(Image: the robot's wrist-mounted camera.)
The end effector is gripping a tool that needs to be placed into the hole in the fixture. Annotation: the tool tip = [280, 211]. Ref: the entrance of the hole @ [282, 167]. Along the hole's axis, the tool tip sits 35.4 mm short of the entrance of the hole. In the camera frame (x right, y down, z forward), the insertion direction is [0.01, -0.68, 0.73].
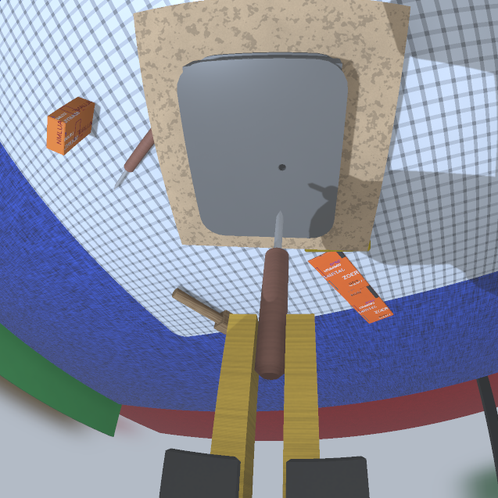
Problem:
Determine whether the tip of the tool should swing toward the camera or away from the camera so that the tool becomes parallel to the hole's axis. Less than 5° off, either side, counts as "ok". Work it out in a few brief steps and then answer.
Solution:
If it were straight, the tool would be seen about 38° from end-on
It's seen about 37° from end-on
Its tail end leans 38 - 37 = 1° toward the camera, so its tip points away from the camera
So: ok

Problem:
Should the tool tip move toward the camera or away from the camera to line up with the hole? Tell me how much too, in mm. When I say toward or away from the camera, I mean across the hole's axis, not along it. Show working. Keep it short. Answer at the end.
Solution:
Tip at [280, 211], hole at [282, 167]
Gap along the axis ≈ 35.4 mm
Pushed straight in, it lands at [285, 173]
Its miss has a component of 5.5 px away from the camera
Scale that way ≈ 1.51 px/mm
Offset = 5.5 / 1.51 = 3.6 mm
So: Toward, 3.6 mm

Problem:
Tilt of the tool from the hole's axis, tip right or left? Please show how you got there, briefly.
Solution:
Tip at [280, 211]
50 mm back along its center line: [274, 293]
If it were straight, that would be at [270, 294]
The difference has a component of 4.1 px right
At about 2.74 px/mm, that's 4.1 / 2.74 = 1.5 mm
Its tail end leans asin(1.5 / 50) = 2° that way, so its tip points left
So: Left

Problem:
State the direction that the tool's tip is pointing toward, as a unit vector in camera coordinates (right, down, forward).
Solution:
[-0.02, -0.68, 0.74]

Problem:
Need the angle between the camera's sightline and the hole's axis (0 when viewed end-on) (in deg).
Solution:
30°

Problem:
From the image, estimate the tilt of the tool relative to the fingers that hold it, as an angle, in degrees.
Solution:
1°

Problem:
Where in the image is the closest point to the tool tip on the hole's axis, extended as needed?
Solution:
[276, 204]
